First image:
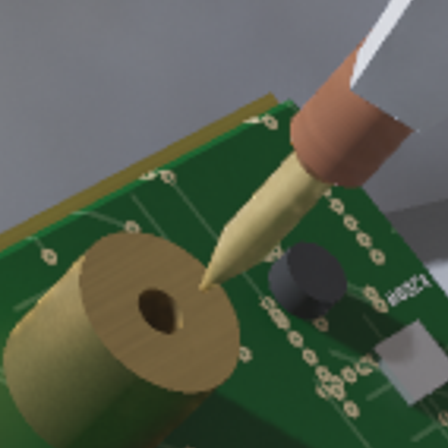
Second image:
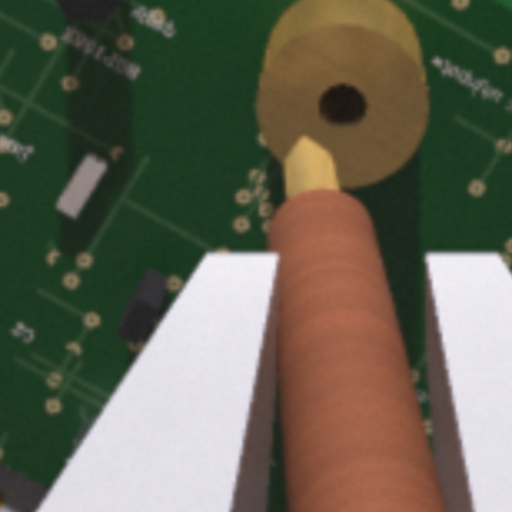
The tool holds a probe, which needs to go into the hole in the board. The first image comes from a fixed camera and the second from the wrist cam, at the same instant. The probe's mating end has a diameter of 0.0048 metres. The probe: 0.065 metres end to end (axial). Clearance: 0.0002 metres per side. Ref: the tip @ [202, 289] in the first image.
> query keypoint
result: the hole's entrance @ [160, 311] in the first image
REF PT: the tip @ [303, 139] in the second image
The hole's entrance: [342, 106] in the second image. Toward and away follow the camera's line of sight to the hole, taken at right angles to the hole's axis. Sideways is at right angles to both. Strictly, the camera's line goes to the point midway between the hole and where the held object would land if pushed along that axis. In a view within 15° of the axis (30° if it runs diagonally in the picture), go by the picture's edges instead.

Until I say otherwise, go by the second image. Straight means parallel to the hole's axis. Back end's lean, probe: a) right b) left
a

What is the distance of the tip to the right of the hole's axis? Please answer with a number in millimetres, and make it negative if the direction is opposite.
-3.9

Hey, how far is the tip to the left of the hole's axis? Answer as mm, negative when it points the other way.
+3.9
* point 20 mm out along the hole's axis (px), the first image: [270, 200]
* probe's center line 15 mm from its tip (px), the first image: [289, 194]
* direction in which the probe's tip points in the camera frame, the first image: [-0.52, 0.59, 0.62]
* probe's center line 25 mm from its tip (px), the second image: [323, 257]
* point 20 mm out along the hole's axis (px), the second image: [341, 184]
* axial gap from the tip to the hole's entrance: 9.1 mm
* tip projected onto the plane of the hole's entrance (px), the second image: [307, 107]
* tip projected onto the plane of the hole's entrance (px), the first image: [153, 338]
